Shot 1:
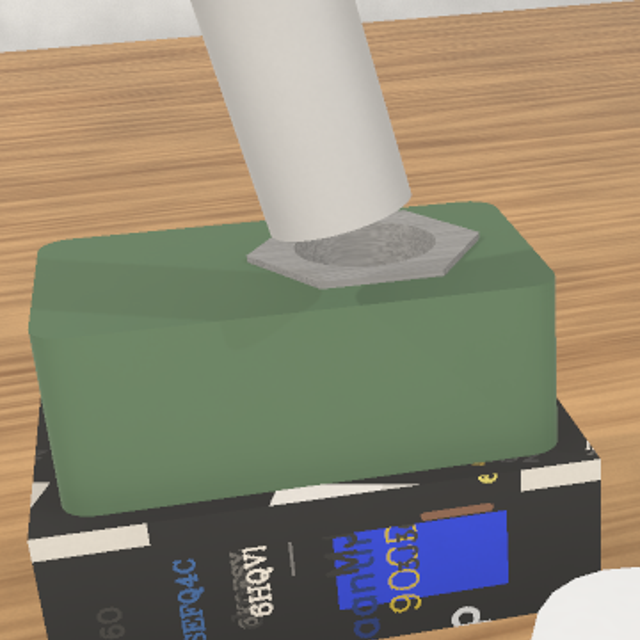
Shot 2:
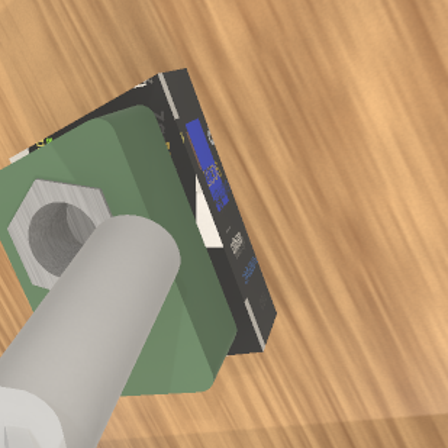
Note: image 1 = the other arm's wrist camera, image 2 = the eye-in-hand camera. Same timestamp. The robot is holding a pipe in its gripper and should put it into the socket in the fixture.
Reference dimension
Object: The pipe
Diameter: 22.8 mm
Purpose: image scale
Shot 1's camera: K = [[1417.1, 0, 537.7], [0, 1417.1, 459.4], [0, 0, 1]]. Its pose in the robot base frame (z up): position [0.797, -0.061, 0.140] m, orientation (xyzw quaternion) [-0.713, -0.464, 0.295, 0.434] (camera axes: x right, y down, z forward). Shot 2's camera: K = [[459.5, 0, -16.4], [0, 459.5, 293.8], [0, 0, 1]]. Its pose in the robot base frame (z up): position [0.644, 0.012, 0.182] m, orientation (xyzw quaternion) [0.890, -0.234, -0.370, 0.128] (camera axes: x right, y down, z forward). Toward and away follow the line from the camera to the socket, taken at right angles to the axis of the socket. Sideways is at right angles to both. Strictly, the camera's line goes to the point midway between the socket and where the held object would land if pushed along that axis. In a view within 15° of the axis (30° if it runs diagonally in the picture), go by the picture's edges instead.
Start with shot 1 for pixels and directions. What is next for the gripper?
Swing the pipe's rear end 13 degrees to the right, pivoting on its tip. Shift the pipe 3.6 mm to the right and 27.6 mm away from the viewer. Then slide it straight in.
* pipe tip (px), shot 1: (341, 212)
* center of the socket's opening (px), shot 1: (365, 243)
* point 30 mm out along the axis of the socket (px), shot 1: (352, 72)
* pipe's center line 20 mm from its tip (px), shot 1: (301, 87)
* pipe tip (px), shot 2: (132, 255)
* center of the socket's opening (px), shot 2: (62, 241)
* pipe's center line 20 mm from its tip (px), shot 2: (103, 303)
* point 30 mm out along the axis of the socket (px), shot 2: (8, 277)
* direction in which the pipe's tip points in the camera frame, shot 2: [0.52, -0.59, 0.62]
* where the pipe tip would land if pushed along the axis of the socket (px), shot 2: (151, 237)
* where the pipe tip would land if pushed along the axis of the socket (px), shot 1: (348, 297)
